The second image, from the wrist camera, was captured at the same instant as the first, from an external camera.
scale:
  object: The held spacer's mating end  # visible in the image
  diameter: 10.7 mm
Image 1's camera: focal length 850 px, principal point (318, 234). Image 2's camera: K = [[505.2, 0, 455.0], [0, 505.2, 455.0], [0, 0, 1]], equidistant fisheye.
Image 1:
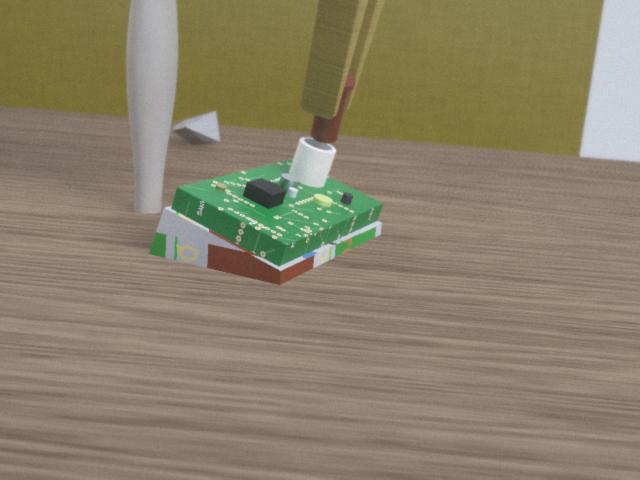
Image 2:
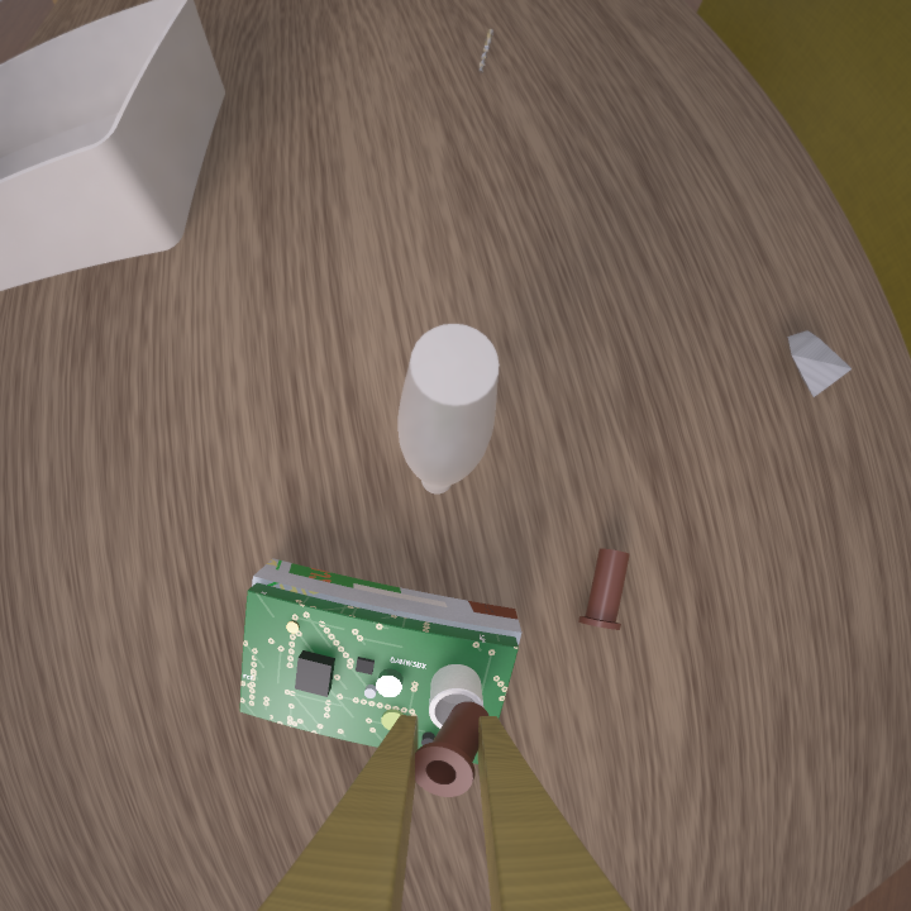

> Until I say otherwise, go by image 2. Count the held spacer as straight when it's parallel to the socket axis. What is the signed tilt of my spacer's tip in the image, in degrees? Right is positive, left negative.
16°

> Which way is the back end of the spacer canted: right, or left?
It's canted left.

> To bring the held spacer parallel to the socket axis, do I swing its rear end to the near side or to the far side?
Far side

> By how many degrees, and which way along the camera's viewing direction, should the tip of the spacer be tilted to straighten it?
3° toward the camera

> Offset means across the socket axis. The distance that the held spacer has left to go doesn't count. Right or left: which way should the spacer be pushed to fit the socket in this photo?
It should be pushed to the left.

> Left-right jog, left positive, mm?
3.6 mm

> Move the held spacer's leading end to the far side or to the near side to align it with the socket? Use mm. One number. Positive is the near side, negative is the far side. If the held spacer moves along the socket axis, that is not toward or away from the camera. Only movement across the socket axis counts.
0.5
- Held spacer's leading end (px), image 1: (323, 136)
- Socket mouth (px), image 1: (318, 144)
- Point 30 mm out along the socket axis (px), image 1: (343, 71)
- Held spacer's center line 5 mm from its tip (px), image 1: (326, 124)
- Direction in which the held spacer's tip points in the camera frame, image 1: [-0.19, 0.78, 0.59]
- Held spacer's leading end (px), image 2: (470, 718)
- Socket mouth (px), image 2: (456, 711)
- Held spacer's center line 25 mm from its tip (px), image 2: (441, 771)
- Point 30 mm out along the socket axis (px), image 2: (457, 781)
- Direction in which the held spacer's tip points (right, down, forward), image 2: [0.28, -0.01, 0.96]
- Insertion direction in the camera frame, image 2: [-0.01, -0.06, 1.00]
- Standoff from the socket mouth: 3.1 mm
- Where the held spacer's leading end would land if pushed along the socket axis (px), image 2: (469, 712)
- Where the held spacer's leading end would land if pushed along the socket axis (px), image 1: (321, 143)
